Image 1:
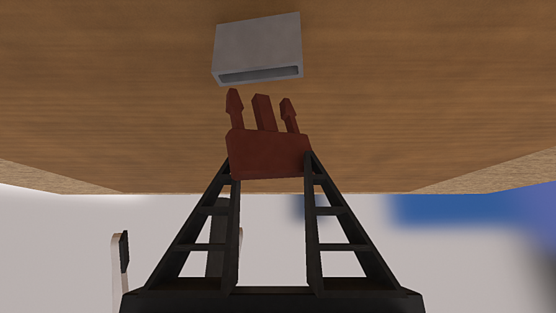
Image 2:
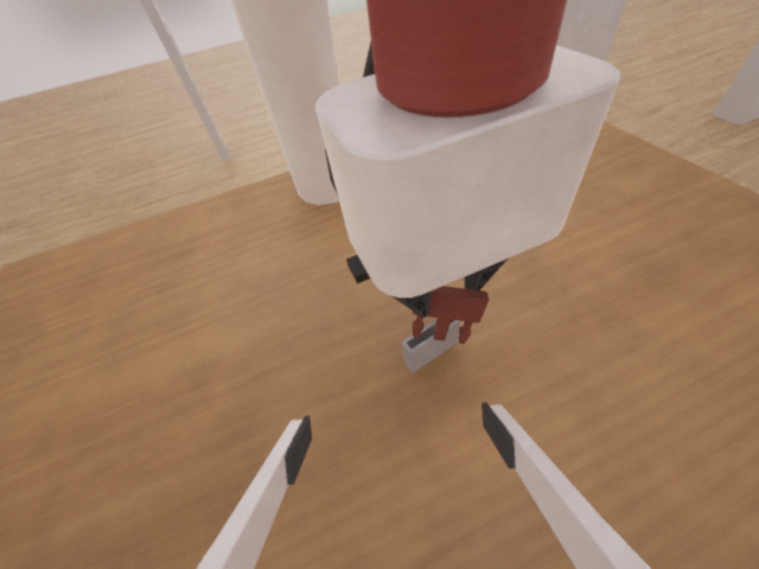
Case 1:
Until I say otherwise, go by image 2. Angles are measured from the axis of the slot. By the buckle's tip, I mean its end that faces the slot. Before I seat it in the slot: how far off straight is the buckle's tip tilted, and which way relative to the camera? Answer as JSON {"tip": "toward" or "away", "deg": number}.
{"tip": "toward", "deg": 9}
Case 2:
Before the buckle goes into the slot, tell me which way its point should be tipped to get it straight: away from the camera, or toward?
Away
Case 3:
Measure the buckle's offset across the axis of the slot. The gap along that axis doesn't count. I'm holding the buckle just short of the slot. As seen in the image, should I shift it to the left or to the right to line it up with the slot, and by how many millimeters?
To the left, 5.2 mm
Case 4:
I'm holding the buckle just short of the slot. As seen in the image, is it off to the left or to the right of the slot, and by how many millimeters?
To the right, 5.2 mm
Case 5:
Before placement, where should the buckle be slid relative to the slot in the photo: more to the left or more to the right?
It should be slid more to the left.
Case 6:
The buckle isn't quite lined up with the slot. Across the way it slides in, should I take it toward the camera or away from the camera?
away
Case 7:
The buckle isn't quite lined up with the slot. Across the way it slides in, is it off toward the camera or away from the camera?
toward
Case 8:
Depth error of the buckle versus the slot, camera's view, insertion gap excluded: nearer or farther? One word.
nearer
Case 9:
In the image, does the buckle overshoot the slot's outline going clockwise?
Yes.
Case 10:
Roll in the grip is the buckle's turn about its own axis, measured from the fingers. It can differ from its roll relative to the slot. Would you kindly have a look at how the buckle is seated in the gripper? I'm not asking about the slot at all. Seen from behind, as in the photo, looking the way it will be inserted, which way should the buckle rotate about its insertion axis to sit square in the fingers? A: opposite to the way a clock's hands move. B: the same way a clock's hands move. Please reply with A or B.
A
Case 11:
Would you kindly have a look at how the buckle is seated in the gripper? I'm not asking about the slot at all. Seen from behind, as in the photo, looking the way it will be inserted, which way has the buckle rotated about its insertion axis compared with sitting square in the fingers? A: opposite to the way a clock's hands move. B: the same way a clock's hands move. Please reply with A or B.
B
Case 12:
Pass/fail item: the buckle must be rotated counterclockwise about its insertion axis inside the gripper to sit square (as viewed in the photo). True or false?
True
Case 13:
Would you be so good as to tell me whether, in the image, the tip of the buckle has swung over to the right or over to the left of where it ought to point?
It has swung 10° over to the left.
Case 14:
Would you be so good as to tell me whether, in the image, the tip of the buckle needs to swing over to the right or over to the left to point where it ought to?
It needs to swing 10° over to the right.
